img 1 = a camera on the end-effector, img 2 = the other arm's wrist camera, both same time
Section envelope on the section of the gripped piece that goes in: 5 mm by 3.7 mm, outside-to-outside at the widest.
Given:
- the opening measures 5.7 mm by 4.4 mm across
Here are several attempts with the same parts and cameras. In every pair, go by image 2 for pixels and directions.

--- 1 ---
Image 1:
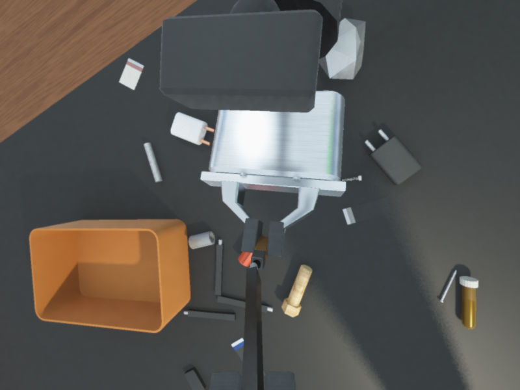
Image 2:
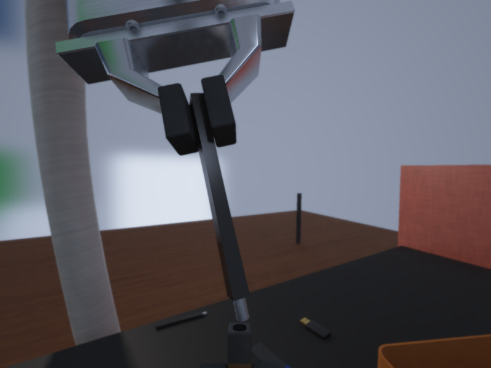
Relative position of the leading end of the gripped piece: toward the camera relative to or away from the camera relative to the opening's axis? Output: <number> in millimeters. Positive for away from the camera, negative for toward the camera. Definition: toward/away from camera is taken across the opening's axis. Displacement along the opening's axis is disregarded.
-0.3

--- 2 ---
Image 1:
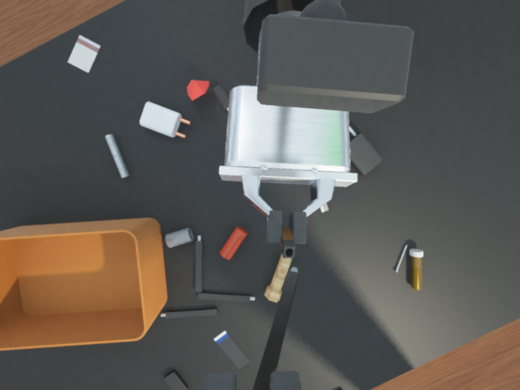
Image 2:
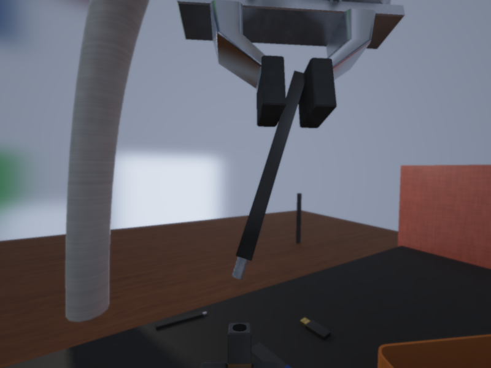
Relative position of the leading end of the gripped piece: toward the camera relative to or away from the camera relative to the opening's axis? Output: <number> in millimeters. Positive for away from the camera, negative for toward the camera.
1.4

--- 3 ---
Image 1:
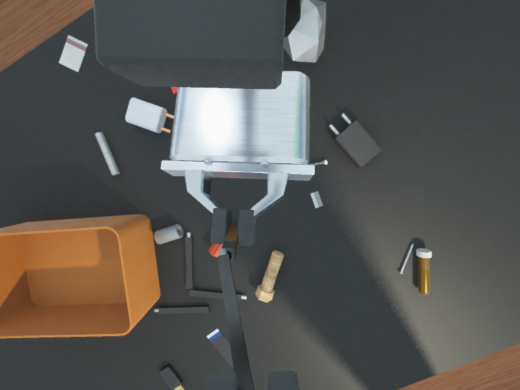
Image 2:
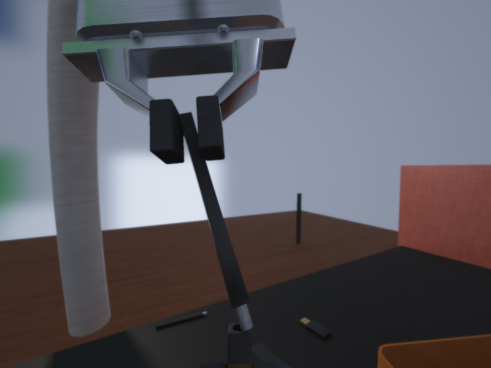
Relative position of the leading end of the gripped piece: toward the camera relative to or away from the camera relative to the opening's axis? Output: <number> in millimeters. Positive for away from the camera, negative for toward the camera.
-2.8

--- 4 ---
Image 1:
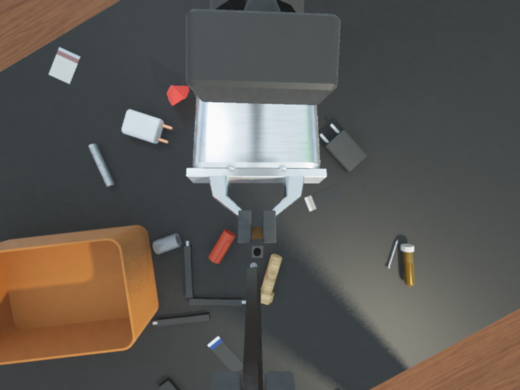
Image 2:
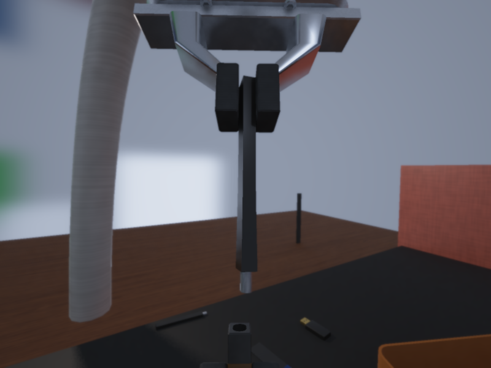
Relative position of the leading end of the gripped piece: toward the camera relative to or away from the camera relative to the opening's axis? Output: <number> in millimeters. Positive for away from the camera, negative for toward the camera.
2.5

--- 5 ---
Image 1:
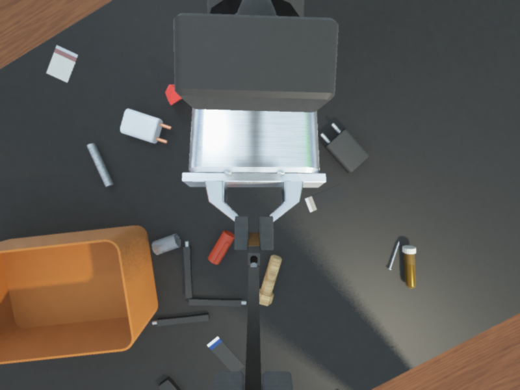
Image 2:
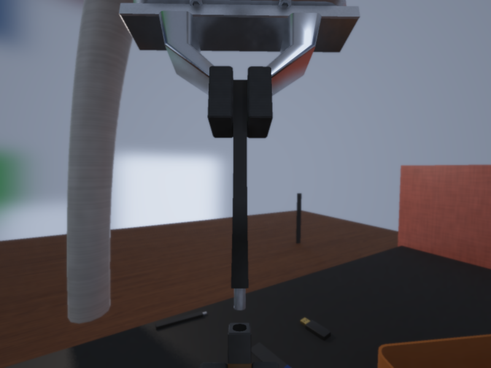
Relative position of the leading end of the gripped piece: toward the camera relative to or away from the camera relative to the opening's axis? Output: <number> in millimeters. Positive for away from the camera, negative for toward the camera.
0.0

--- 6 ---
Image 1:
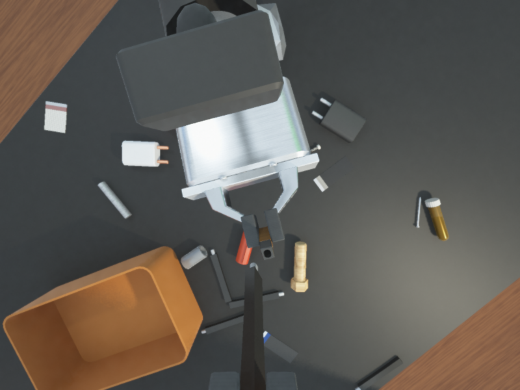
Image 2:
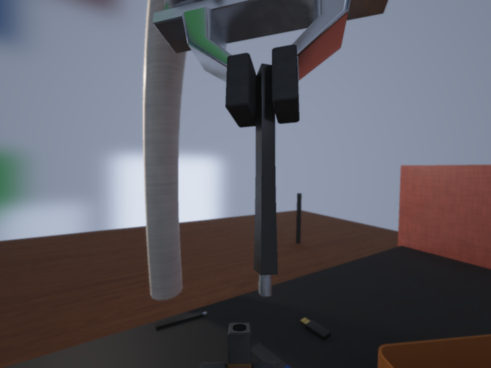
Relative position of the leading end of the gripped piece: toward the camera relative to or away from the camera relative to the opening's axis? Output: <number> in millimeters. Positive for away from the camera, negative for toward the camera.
-1.0
